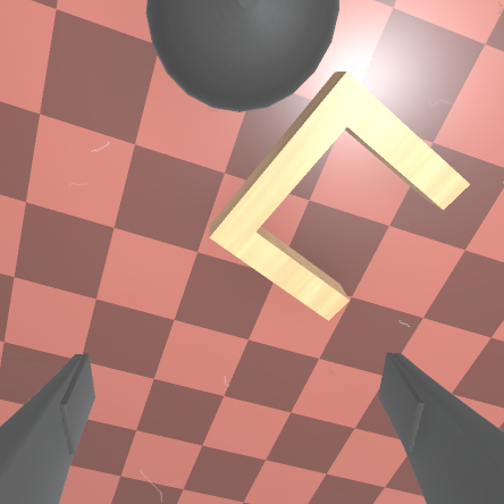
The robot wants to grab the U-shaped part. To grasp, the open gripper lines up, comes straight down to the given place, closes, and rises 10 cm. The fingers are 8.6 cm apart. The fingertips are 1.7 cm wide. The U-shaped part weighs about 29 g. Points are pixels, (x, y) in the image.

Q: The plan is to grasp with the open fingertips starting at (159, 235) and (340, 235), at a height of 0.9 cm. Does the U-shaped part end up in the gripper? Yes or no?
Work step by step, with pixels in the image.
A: Way in: clear.
The fingers overlap it by 0.7 cm from their tips.
Width at the pads: 3.8 cm
Once gripped, the pads press on it about 20° from head-on.
Weight: about 29 g
Center of mass: (318, 195), 3.9 cm horizontally from the middle of where it's gripped
The pads can hold that.
Answer: Yes
